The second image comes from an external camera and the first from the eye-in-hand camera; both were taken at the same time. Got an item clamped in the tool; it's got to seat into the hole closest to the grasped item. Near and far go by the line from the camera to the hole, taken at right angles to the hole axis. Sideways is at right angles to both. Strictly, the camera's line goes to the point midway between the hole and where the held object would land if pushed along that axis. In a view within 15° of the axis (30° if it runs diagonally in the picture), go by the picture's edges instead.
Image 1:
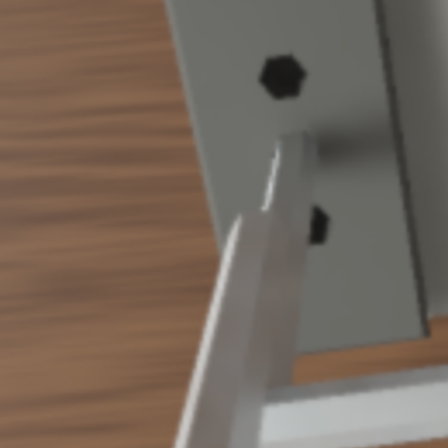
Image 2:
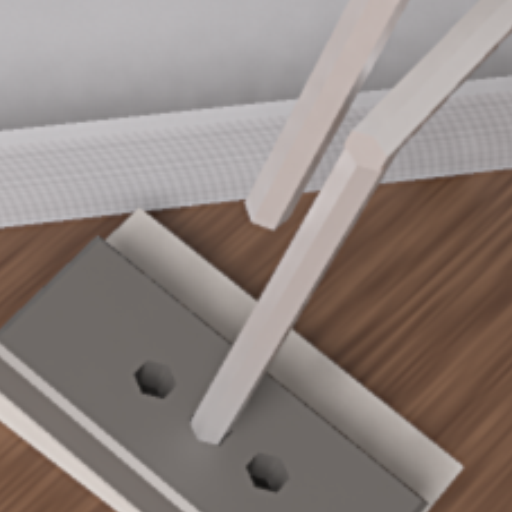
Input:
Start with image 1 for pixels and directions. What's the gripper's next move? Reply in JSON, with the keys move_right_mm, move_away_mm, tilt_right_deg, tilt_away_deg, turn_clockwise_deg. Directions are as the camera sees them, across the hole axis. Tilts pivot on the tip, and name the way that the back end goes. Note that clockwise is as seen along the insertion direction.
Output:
{"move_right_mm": -1.0, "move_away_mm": -2.1, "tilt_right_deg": 0, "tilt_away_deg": 0, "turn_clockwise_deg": -6}
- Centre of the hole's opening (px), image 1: [283, 77]
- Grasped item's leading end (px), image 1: [260, 232]
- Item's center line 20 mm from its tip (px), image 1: [238, 337]
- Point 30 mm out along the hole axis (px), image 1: [263, 164]
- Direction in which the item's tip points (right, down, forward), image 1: [-0.03, -0.44, 0.90]
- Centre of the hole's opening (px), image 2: [155, 379]
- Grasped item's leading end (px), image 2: [266, 212]
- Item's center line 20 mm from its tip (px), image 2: [323, 103]
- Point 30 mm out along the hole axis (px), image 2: [221, 252]
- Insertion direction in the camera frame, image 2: [-0.15, 0.56, 0.82]
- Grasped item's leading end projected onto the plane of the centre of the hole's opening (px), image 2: [170, 391]
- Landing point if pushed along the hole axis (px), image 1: [287, 97]
